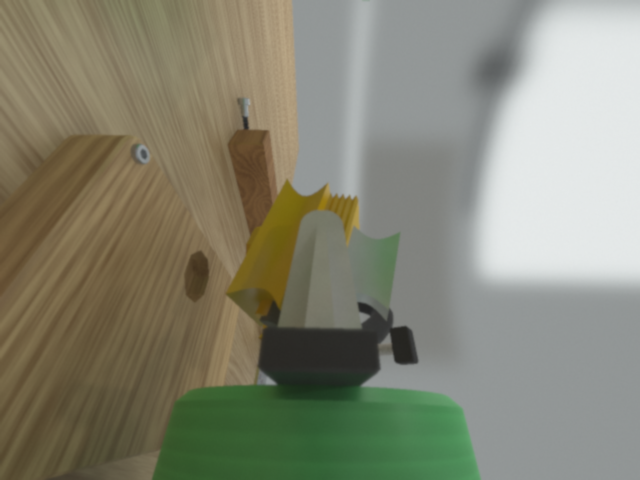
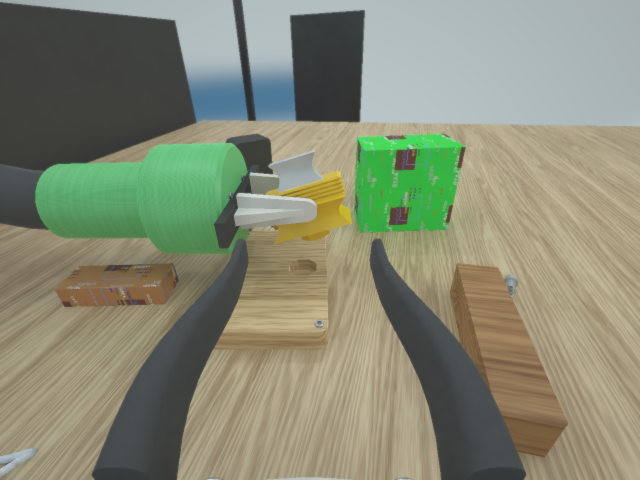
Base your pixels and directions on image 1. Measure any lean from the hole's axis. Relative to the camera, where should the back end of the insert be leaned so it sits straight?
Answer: Away from the camera

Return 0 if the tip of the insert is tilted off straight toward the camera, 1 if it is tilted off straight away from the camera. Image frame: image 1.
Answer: 1

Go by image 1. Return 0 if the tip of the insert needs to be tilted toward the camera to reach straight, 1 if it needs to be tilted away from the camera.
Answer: 0

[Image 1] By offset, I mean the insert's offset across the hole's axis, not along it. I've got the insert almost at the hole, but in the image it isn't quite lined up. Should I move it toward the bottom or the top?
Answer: bottom

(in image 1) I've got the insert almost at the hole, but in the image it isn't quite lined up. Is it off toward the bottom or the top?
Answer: top

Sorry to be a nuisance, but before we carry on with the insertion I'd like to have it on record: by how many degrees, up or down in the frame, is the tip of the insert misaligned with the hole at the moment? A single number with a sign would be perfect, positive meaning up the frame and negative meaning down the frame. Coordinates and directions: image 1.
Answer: +9°

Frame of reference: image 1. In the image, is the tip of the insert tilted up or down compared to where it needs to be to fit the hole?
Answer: up
